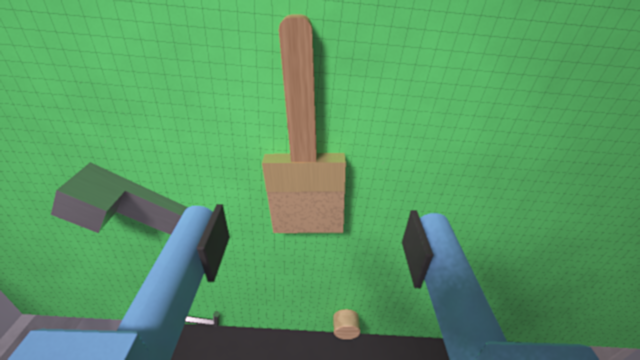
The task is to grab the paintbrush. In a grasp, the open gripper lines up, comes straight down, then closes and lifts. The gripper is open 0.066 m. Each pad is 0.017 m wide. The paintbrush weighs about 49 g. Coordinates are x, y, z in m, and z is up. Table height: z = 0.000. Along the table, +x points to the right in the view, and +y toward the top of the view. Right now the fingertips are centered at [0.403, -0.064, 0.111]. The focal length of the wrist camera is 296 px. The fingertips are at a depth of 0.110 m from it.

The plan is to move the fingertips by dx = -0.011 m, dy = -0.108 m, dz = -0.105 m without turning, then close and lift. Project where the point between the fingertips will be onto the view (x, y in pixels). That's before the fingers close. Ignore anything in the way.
[307, 228]

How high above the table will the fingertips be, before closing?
0.005 m

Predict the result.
It's held firmly, and lifts cleanly.
